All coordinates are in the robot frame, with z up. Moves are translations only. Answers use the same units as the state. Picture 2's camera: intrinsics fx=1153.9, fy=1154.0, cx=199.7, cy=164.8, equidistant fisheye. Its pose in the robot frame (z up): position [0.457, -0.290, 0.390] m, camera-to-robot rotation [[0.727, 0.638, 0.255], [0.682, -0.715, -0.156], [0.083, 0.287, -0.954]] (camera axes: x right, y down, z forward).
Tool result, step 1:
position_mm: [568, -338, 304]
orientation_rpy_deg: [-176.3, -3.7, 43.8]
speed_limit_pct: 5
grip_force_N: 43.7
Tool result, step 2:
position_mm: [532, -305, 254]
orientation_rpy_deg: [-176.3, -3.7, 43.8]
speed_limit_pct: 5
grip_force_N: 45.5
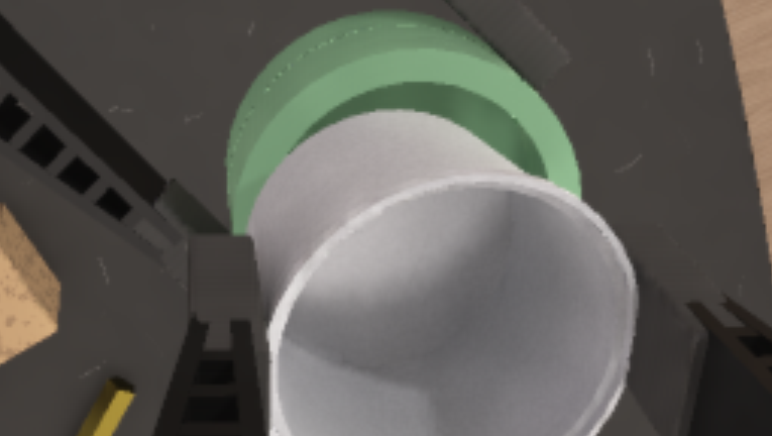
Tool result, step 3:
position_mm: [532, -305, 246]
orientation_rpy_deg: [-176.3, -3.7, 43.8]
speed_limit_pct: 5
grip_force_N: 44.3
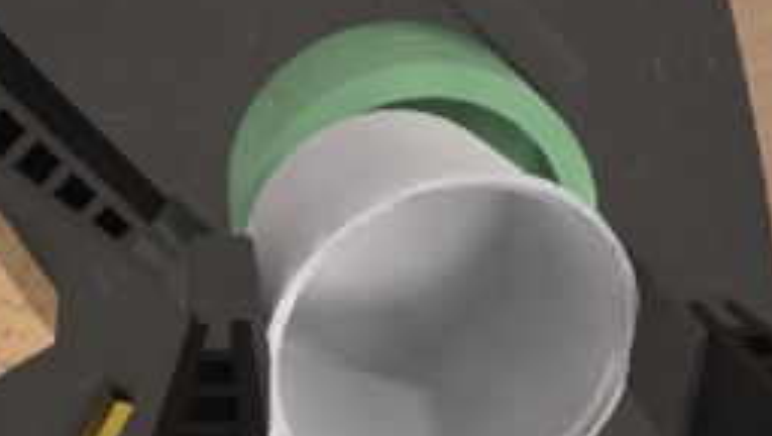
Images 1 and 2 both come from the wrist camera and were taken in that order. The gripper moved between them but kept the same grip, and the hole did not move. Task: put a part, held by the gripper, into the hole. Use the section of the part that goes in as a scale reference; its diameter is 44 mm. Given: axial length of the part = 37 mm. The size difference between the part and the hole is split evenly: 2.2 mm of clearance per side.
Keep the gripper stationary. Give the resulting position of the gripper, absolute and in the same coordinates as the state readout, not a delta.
[532, -305, 246]
